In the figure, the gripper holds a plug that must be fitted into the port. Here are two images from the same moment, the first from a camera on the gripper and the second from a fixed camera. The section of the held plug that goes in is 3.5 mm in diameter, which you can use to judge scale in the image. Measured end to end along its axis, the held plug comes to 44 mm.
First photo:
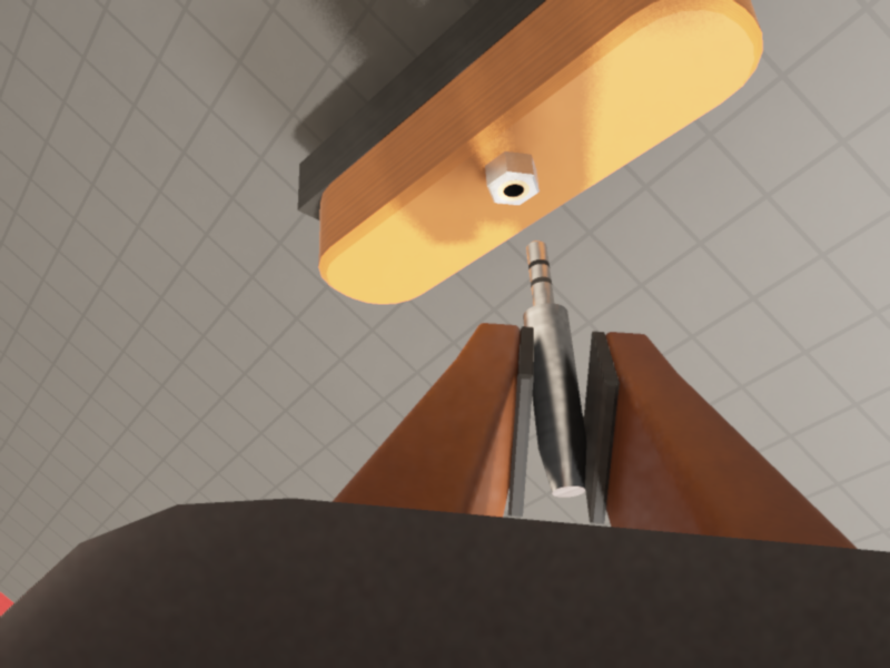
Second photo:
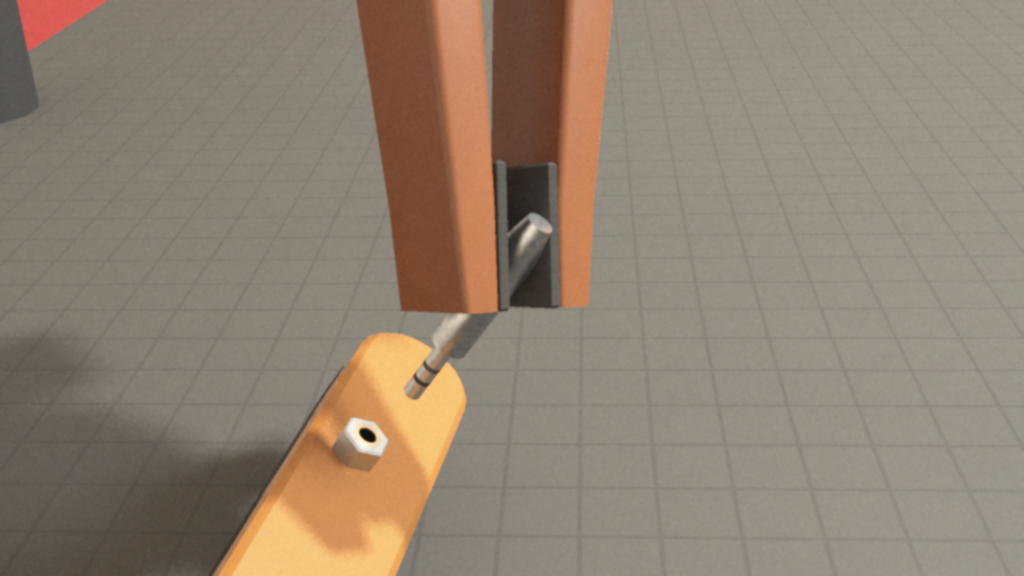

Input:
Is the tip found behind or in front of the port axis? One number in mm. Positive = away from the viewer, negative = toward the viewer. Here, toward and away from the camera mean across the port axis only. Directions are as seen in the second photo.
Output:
2.1
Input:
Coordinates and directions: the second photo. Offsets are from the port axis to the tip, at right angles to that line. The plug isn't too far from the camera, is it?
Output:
Yes, it is.
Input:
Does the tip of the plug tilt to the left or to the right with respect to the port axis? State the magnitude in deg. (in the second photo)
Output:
0°
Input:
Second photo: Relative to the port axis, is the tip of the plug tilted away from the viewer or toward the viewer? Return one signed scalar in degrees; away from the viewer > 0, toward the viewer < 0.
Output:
0
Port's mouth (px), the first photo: (513, 190)
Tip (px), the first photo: (536, 244)
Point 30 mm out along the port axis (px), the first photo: (531, 337)
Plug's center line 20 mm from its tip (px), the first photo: (549, 347)
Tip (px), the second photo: (410, 394)
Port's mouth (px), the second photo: (367, 435)
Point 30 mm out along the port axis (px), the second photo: (448, 326)
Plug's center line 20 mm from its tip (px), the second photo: (466, 320)
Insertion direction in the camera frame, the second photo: [-0.54, 0.70, 0.48]
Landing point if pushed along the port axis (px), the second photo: (379, 435)
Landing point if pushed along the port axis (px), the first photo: (529, 189)
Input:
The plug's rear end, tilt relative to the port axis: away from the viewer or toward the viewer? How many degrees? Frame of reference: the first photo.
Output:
0°
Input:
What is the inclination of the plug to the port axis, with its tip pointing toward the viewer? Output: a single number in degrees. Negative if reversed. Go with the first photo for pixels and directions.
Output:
0
